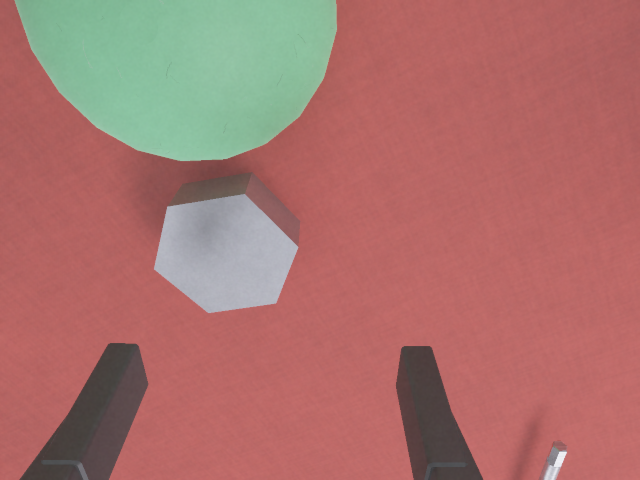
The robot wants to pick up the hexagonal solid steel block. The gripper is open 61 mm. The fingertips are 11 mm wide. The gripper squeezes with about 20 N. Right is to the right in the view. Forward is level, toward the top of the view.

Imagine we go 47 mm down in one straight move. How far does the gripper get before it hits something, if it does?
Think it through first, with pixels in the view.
Path of the gripper's tip: (271, 365) to (284, 259)
Height above the table: 46 mm to -1 mm
After 31 mm, a finger hits the hexagonal solid steel block at (173, 269).
Answer: About 31 mm
